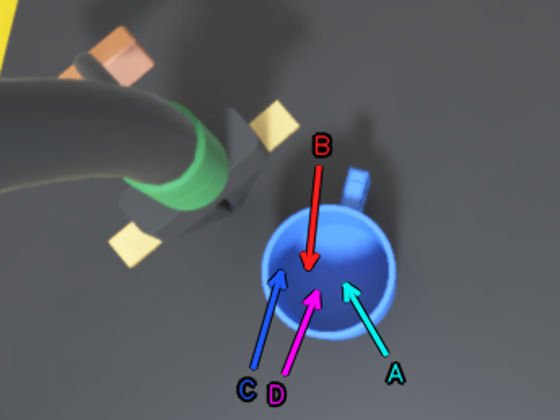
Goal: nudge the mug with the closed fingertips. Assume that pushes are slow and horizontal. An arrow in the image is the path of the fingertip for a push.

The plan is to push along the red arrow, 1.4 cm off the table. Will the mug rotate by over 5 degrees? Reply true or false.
true
